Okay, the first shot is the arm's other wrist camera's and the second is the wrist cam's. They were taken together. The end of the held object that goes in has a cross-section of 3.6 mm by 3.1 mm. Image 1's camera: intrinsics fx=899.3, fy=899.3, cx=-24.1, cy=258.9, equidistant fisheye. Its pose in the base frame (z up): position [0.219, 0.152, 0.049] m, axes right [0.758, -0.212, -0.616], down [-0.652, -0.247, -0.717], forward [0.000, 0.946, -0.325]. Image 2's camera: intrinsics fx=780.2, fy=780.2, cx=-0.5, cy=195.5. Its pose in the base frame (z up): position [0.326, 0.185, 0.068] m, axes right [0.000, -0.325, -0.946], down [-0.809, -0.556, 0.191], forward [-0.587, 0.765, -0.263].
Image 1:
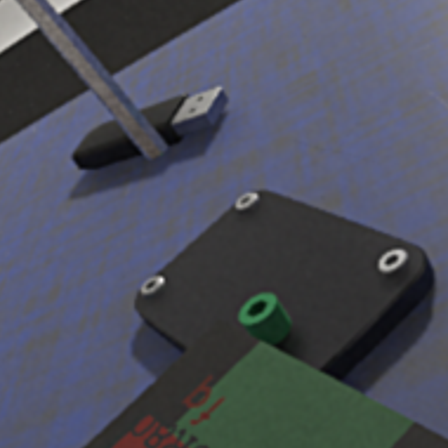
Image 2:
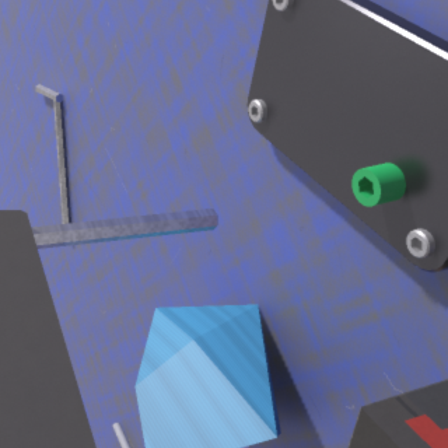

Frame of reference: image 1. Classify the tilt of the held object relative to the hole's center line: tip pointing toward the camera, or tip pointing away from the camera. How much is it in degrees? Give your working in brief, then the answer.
If it were straight, the held object would be seen about 69° from end-on
It's seen about 79° from end-on
Its back end leans 79 - 69 = 10° away from the camera, so its tip points toward the camera
Answer: Toward, 10 degrees
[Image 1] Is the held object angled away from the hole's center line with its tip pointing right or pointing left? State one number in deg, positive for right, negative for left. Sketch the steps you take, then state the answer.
Tip at (158, 154)
20 mm back along its center line: (69, 45)
If it were straight, that would be at (76, 43)
The difference has a component of 7.0 px left
At about 7.21 px/mm, that's 7.0 / 7.21 = 1.0 mm
Its back end leans asin(1.0 / 20) = 3° that way, so its tip points right
Answer: 3
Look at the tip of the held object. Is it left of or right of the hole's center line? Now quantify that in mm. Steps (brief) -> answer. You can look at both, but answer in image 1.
Tip at (158, 154), hole at (257, 308)
Gap along the axis ≈ 30.8 mm
Pushed straight in, it lands at (263, 304)
Its miss has a component of 7.4 px right
Scale that way ≈ 6.33 px/mm
Offset = 7.4 / 6.33 = 1.2 mm
Answer: Right, 1.2 mm
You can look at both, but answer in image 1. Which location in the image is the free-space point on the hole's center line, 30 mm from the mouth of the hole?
(154, 162)
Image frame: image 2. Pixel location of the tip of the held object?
(214, 218)
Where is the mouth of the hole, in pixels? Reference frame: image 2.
(366, 187)
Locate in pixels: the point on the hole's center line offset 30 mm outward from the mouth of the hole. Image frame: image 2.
(215, 221)
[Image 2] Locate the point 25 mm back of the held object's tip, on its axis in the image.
(64, 235)
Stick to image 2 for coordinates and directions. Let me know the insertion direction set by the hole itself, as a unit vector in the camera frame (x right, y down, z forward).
[0.95, -0.19, 0.26]
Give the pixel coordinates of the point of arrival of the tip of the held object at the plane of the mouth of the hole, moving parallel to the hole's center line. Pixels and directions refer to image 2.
(369, 183)
